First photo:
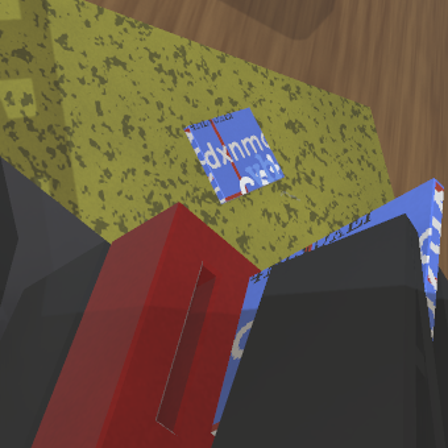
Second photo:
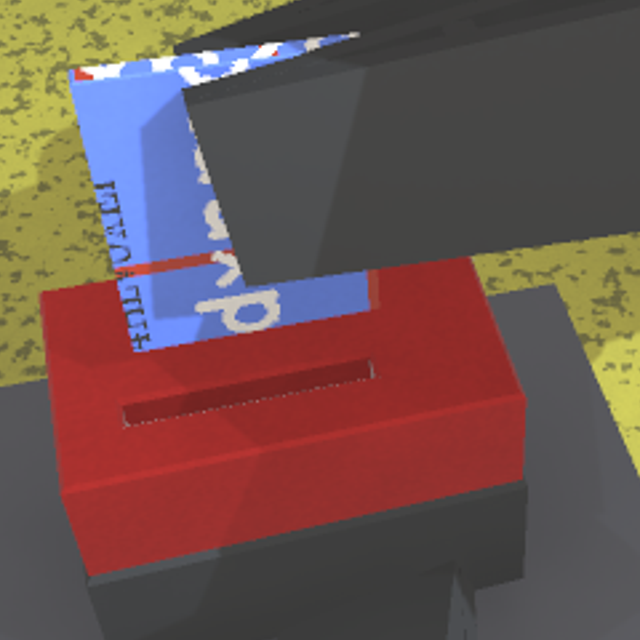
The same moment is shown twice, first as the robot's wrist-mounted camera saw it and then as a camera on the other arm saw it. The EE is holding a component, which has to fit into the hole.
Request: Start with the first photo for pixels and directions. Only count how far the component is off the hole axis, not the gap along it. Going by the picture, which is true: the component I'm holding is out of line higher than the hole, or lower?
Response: lower

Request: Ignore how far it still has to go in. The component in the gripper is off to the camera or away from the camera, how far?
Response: Away from the camera, 1 mm.
